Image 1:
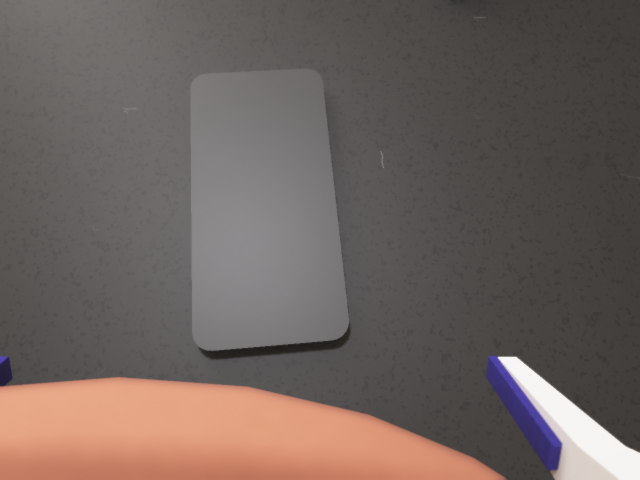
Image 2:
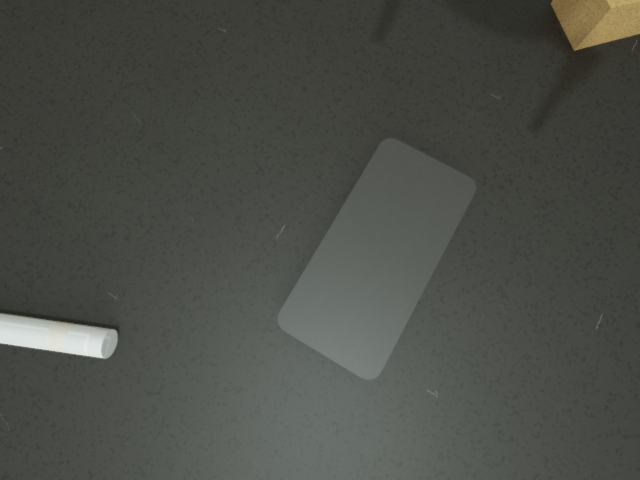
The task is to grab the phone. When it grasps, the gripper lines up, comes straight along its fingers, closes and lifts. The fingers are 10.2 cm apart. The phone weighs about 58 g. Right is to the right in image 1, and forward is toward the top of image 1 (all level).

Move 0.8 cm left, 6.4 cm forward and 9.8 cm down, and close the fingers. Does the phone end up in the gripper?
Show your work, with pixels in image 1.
Open fingertips: (143, 236) and (375, 238)
Their height above the table: 0.9 cm
Way in: clear.
The fingers overlap it by 0.1 cm from their tips.
They meet a corner or a slope.
That's too steep for friction to hold.
Answer: No
